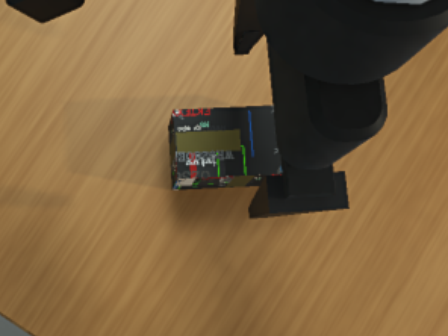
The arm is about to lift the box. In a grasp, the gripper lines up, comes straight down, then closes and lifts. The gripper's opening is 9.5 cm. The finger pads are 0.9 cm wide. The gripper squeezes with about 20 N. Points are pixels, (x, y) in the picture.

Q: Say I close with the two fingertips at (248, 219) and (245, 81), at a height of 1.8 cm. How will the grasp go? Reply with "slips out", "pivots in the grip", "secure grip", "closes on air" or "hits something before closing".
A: secure grip
